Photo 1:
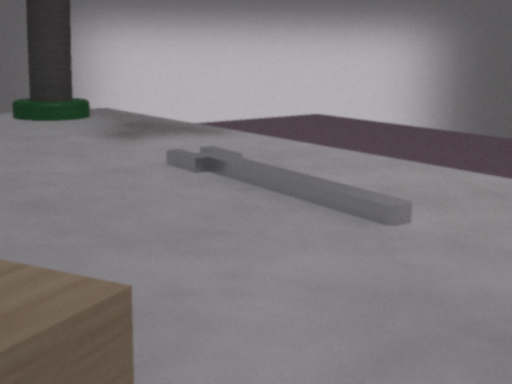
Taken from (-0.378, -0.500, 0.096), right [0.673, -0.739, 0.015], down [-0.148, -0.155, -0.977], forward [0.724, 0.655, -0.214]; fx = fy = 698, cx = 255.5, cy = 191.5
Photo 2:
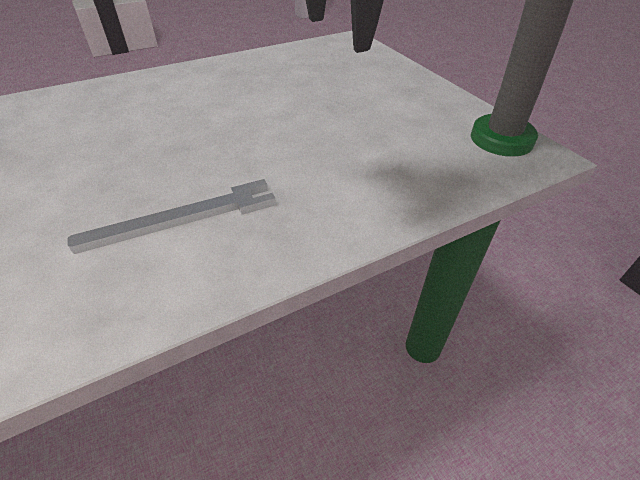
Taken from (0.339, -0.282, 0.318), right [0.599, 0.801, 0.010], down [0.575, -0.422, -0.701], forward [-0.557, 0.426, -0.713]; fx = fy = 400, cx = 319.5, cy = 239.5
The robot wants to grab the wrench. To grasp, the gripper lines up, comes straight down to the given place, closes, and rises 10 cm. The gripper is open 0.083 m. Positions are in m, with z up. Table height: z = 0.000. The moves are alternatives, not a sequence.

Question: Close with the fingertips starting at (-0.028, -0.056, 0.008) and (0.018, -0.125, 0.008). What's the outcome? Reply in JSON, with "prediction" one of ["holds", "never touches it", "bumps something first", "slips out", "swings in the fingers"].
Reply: {"prediction": "slips out"}

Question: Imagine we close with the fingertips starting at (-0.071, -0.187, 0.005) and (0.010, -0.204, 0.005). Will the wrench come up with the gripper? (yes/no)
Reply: yes
